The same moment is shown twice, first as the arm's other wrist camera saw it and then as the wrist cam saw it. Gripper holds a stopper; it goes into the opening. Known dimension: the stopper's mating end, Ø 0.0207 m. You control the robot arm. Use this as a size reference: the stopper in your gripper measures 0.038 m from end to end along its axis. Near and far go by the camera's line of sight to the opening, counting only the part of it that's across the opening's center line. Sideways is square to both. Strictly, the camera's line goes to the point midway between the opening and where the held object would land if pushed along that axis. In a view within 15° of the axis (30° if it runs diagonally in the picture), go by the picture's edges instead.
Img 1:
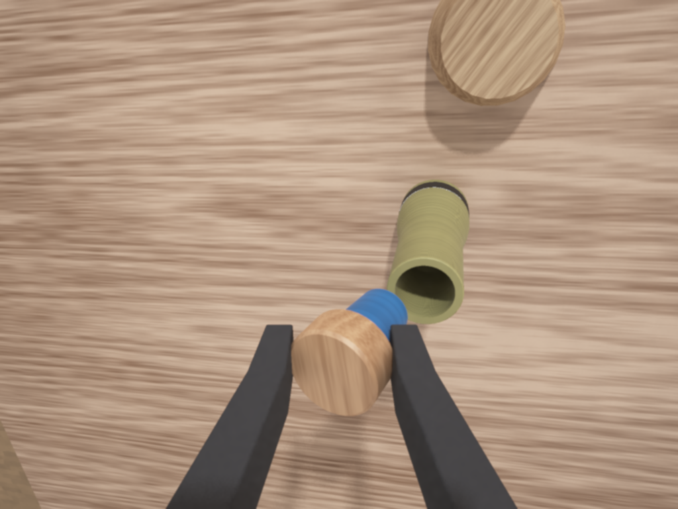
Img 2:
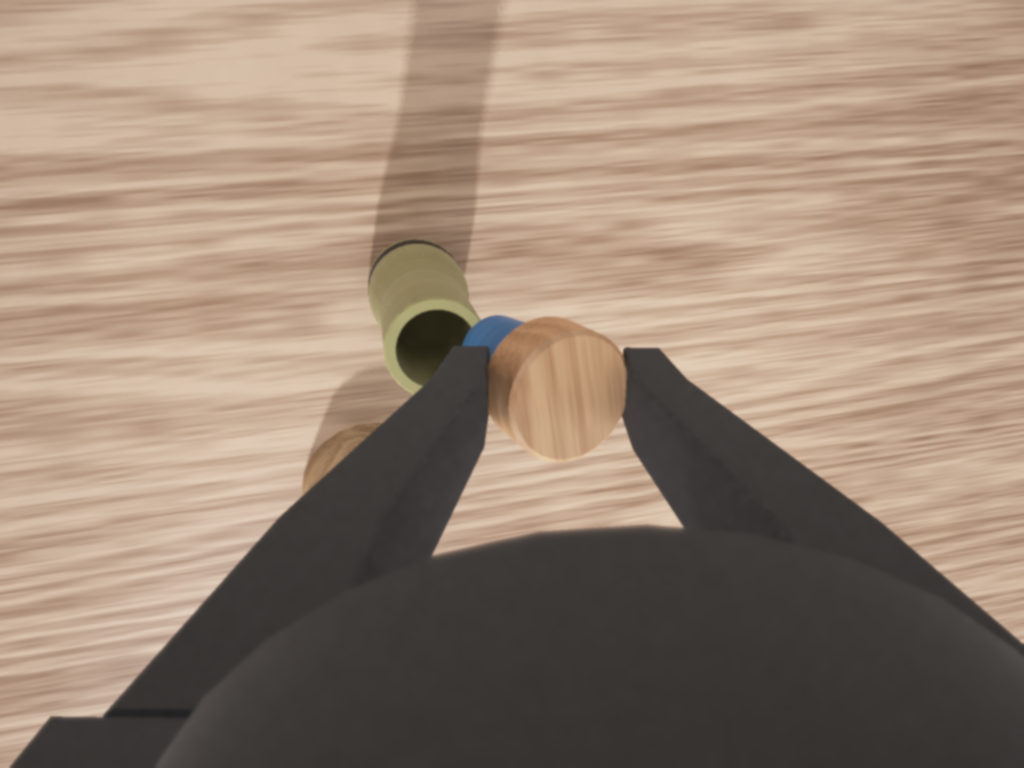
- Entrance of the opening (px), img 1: (424, 292)
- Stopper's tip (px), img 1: (383, 312)
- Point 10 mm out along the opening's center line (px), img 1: (422, 306)
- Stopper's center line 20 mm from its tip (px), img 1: (357, 342)
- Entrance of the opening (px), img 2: (437, 349)
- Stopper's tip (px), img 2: (495, 350)
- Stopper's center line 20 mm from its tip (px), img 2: (532, 373)
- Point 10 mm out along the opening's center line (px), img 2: (440, 360)
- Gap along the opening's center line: 12.2 mm
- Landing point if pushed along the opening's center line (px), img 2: (487, 337)
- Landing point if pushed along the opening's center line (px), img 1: (387, 294)
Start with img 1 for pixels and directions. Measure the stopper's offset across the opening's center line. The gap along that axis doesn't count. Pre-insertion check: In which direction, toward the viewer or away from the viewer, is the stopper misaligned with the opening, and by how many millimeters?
Away from the viewer, 4.0 mm
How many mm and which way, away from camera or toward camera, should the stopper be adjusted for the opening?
4.0 mm toward the camera.
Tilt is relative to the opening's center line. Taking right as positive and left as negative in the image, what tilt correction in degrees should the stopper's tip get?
-16°
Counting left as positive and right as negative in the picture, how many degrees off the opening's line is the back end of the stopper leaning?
16°
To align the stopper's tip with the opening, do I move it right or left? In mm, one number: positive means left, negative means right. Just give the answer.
-13.0
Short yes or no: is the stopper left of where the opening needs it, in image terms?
Yes
